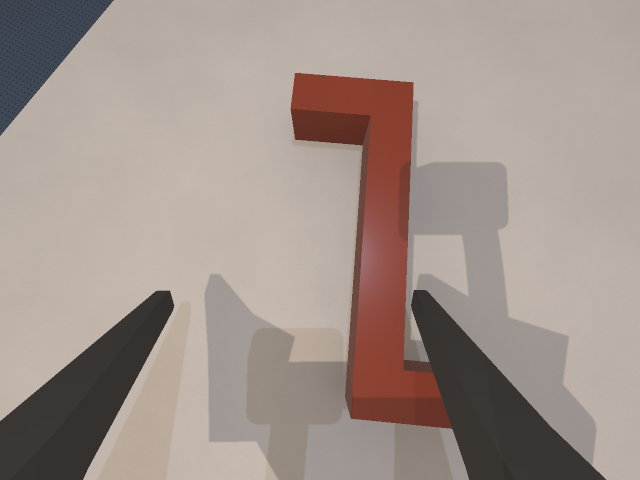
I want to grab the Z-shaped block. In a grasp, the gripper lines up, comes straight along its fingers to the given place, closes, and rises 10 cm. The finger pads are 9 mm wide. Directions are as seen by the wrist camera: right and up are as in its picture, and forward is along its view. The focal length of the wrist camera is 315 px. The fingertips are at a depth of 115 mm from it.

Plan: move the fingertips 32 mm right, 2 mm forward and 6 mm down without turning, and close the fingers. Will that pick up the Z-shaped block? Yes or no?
Yes
